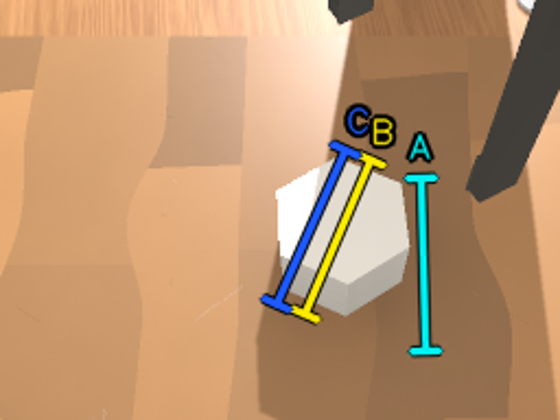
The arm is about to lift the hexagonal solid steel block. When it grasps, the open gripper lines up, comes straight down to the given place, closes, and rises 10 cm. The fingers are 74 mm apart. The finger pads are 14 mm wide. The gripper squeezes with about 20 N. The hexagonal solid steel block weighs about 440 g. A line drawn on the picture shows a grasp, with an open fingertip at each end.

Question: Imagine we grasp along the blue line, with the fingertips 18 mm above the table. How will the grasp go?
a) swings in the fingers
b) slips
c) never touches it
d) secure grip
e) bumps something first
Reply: d
